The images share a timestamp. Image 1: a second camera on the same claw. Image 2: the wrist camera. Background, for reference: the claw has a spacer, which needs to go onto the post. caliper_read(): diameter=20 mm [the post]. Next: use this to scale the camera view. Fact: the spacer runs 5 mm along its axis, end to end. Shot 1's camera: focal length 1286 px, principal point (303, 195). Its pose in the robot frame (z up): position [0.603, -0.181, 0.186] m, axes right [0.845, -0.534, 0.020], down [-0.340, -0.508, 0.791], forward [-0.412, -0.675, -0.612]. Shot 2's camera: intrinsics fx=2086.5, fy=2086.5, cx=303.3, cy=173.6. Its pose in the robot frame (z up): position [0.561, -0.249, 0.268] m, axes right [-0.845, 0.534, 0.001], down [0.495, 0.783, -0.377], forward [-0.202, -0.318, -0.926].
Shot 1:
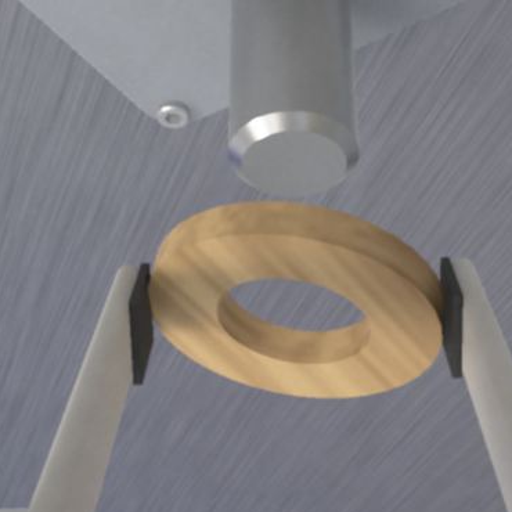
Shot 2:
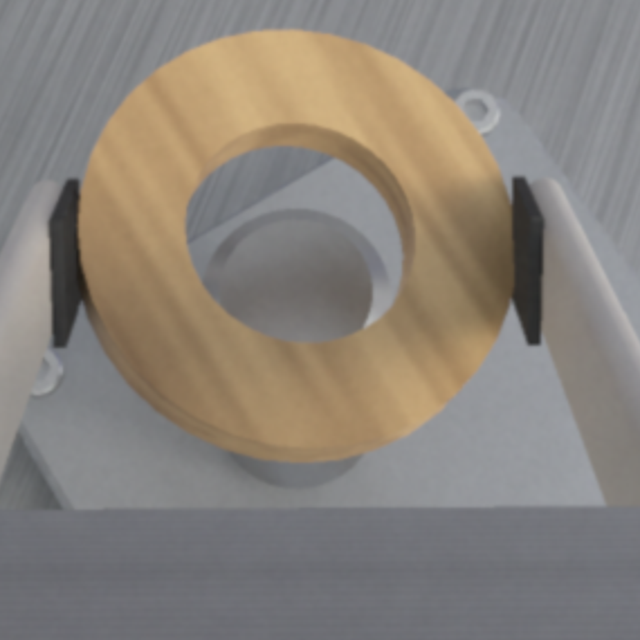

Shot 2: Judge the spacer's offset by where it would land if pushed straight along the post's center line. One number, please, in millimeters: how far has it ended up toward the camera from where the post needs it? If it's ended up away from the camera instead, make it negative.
+5.0 mm
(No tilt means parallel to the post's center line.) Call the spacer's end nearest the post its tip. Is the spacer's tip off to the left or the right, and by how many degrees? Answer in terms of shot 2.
The left, 10°
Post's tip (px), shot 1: (293, 164)
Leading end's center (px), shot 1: (299, 289)
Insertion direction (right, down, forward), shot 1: [-0.02, -0.79, 0.61]
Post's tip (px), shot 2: (296, 291)
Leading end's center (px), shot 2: (291, 251)
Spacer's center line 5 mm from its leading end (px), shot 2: (300, 232)
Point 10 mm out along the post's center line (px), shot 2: (295, 258)
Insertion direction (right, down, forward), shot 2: [0.00, 0.38, 0.93]
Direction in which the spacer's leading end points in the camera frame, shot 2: [-0.18, 0.37, 0.91]
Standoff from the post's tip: 25.9 mm
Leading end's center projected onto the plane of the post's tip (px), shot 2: (292, 337)
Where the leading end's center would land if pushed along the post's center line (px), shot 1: (296, 143)
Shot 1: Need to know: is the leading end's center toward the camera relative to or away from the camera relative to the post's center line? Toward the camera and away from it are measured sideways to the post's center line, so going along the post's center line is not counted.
Toward
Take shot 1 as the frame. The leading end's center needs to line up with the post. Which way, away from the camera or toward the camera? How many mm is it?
Away, 5.0 mm
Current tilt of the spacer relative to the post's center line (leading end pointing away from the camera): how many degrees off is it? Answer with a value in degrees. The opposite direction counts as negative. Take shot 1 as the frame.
0
